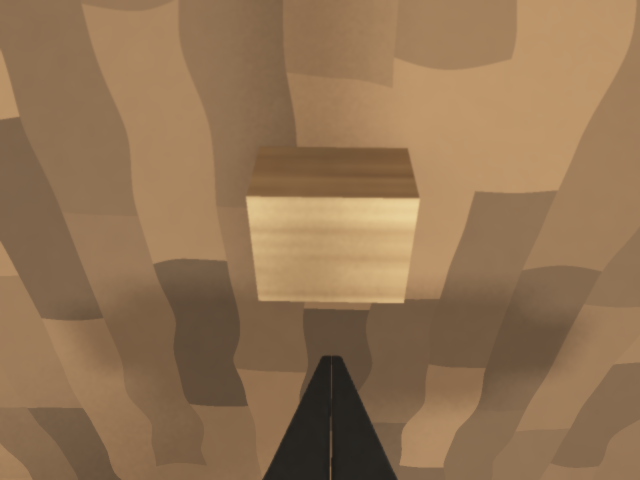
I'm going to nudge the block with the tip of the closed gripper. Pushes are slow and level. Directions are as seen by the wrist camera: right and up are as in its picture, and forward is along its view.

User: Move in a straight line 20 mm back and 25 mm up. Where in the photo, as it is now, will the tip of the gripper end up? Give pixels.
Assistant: [332, 269]

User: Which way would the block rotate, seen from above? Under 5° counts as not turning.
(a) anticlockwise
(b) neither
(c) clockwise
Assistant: b
